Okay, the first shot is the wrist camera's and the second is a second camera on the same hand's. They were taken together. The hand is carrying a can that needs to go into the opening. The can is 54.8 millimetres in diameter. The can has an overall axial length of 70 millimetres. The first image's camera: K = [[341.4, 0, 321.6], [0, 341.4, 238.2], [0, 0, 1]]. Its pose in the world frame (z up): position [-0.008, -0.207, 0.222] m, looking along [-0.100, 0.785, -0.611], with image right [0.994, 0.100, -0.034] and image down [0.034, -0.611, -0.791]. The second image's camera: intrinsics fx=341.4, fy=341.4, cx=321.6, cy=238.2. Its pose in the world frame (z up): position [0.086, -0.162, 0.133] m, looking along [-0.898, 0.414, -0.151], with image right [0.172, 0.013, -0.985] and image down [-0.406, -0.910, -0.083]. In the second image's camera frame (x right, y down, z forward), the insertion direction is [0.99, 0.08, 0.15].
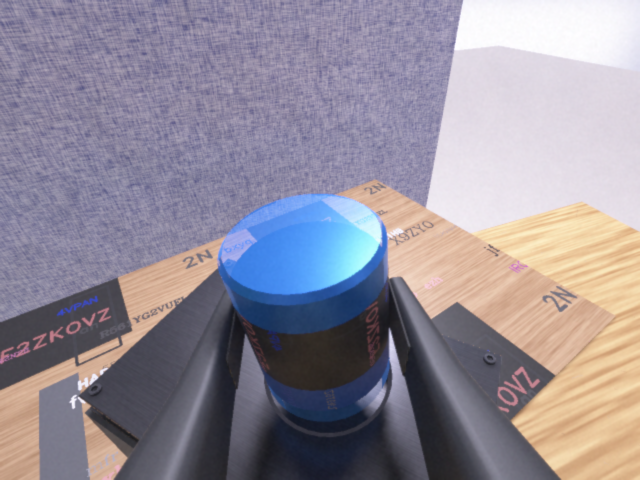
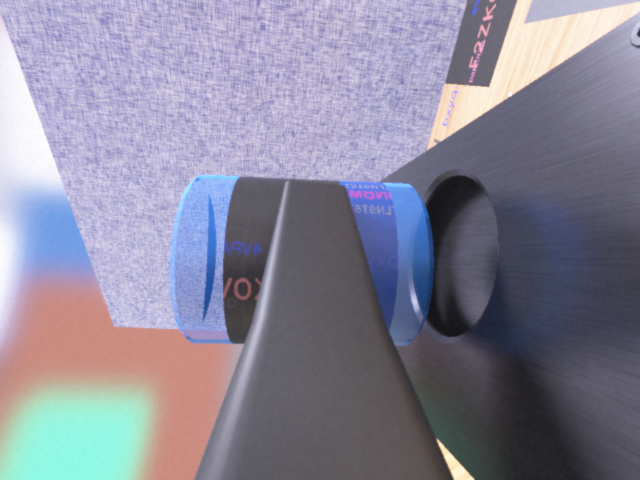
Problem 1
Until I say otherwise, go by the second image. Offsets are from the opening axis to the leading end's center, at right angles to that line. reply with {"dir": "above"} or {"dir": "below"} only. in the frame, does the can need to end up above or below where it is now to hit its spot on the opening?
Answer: {"dir": "above"}
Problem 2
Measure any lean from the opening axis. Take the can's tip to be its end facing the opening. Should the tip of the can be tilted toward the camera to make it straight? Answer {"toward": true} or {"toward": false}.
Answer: {"toward": false}
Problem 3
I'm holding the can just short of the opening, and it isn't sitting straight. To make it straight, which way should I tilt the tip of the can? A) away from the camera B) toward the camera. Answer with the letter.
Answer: A
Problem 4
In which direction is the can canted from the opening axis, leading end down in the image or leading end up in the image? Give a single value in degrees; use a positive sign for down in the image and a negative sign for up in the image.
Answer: -3
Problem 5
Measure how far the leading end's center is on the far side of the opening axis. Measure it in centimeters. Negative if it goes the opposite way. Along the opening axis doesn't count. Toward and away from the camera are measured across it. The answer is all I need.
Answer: -0.22
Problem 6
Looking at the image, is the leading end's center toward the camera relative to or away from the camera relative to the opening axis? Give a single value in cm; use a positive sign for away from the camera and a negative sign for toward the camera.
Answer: -0.22
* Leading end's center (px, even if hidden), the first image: x=327, y=360
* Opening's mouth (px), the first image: x=327, y=368
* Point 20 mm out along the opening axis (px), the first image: x=326, y=343
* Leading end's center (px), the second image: x=404, y=263
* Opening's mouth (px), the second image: x=441, y=254
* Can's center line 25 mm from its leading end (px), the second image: x=333, y=261
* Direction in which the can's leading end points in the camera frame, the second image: [1.00, 0.03, 0.07]
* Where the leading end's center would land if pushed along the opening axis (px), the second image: x=444, y=266
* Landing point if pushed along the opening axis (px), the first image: x=327, y=377
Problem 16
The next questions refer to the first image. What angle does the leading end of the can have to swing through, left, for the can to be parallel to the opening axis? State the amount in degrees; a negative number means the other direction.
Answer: 5
